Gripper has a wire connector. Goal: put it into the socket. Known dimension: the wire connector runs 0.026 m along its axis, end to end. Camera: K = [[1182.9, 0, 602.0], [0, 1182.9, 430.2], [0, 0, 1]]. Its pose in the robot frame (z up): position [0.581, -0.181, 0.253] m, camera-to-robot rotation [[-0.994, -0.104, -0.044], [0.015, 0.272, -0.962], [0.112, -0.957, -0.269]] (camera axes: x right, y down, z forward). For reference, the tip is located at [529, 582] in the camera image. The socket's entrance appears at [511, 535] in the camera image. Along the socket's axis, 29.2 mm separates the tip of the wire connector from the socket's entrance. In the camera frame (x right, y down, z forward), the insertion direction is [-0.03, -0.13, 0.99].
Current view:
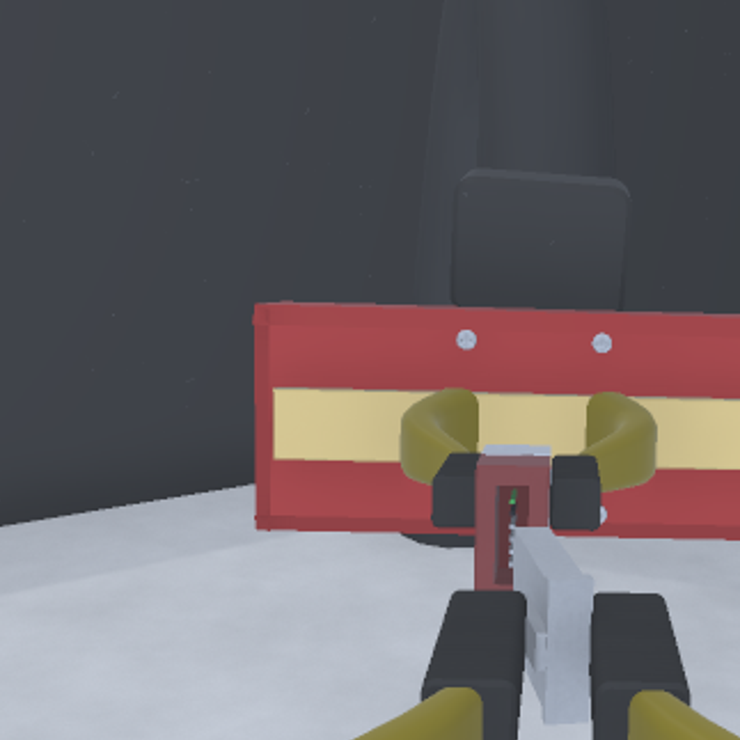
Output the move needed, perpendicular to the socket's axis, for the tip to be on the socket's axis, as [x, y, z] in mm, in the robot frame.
[3.6, 0.1, -0.6]
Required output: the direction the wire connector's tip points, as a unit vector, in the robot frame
[0.20, -0.97, -0.11]
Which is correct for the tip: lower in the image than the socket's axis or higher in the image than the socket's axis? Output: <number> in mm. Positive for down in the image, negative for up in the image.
-0.3
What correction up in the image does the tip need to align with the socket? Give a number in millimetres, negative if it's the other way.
-0.3
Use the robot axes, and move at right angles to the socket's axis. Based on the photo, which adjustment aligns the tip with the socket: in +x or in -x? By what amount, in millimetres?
+x, 3.6 mm
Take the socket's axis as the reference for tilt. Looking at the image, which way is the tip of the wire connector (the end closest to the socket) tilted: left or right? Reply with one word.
left
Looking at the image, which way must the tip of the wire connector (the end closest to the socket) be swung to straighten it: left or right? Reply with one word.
right
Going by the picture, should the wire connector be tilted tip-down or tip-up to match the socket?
tip-down
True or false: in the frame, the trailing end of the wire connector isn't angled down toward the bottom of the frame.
False
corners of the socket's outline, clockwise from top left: [495, 485], [529, 486], [527, 585], [493, 584]
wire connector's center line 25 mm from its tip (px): [567, 649]
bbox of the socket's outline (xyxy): [493, 485, 529, 585]
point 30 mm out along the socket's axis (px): [500, 585]
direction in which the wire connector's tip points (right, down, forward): [-0.23, -0.18, 0.96]
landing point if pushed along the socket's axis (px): [535, 533]
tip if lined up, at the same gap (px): [501, 584]
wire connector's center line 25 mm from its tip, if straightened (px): [522, 640]
